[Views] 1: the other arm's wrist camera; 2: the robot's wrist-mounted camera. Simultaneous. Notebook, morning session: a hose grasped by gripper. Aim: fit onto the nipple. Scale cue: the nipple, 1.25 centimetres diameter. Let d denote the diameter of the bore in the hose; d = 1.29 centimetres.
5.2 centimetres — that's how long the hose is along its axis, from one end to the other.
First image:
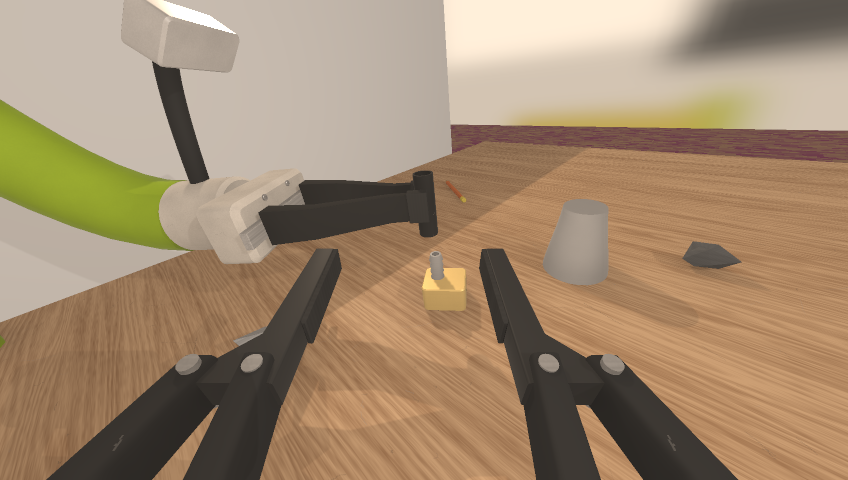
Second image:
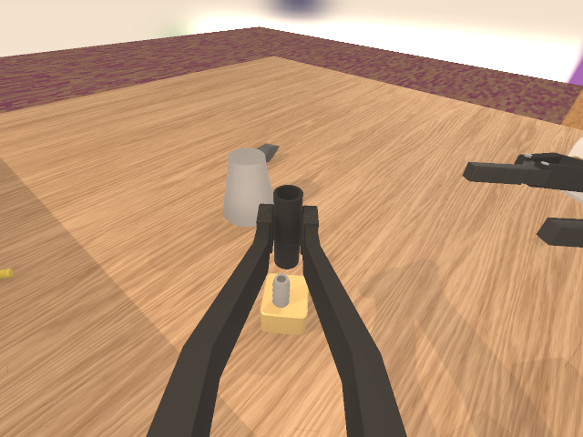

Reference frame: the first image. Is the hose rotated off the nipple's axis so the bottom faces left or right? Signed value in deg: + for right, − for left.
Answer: -0.2

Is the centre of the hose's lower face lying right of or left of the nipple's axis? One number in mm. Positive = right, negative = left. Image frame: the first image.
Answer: -4

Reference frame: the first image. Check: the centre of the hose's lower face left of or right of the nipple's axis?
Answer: left

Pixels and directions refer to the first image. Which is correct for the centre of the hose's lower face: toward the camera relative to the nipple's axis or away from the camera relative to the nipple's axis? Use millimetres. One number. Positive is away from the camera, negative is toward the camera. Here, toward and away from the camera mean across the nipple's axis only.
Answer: -2

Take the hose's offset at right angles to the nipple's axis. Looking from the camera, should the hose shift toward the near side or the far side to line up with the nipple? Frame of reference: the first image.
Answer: Far side

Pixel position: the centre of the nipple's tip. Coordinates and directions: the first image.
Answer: (435, 253)

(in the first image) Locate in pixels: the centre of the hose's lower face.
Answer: (428, 233)

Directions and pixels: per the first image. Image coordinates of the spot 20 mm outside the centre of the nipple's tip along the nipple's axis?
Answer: (433, 234)

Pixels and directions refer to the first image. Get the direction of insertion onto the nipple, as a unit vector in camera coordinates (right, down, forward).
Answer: [0.11, 0.87, 0.49]

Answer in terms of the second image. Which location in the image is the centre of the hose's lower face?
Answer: (286, 260)

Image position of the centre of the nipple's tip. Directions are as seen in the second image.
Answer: (281, 278)

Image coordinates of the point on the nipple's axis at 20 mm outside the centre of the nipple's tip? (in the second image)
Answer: (282, 259)

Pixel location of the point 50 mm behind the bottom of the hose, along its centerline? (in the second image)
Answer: (288, 195)

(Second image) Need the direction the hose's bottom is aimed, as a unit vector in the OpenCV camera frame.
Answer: [-0.03, 0.77, 0.63]

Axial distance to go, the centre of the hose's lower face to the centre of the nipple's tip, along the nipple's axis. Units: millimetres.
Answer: 23 mm

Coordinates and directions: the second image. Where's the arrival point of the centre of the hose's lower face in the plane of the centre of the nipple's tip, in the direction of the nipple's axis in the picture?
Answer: (285, 283)

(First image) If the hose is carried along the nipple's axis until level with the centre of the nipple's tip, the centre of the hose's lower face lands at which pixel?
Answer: (431, 255)
